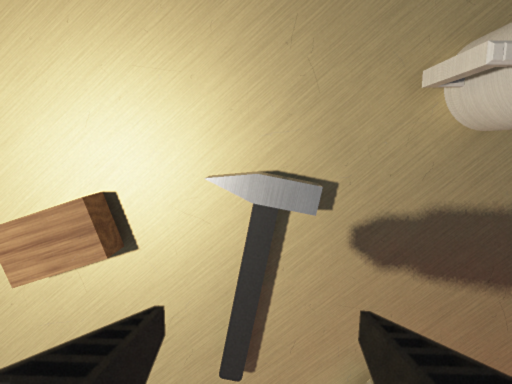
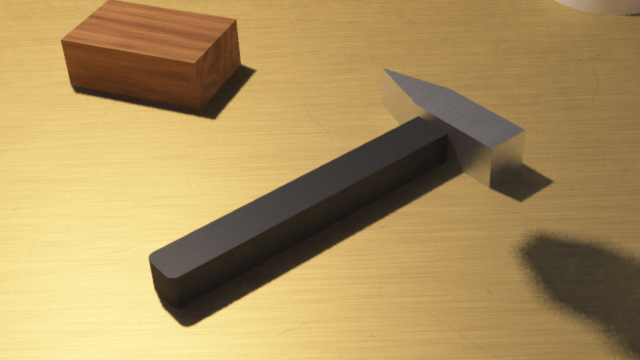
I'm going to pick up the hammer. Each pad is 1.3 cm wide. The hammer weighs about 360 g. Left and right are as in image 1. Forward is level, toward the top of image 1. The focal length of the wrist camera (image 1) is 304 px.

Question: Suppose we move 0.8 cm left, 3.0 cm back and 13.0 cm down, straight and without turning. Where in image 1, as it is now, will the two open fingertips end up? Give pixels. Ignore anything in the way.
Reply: (206, 264) and (299, 266)

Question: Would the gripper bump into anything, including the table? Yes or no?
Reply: No

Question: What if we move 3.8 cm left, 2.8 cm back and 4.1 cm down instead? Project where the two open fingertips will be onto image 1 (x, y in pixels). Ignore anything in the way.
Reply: (122, 324) and (263, 328)
